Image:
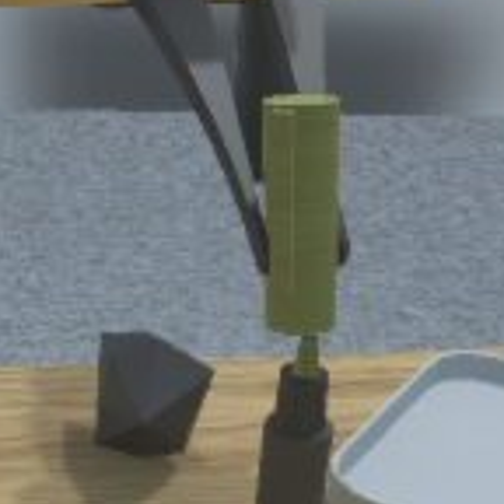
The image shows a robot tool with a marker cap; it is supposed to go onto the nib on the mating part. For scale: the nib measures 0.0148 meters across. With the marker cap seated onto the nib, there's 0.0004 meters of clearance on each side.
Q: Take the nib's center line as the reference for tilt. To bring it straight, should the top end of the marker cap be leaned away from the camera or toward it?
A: Lean it 4 degrees toward the camera.
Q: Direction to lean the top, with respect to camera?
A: Toward the camera.
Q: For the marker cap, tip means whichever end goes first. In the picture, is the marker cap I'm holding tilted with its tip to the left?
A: No
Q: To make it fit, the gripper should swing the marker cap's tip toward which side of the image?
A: Left
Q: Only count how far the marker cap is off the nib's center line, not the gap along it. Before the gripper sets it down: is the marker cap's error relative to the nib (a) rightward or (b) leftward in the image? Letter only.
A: b
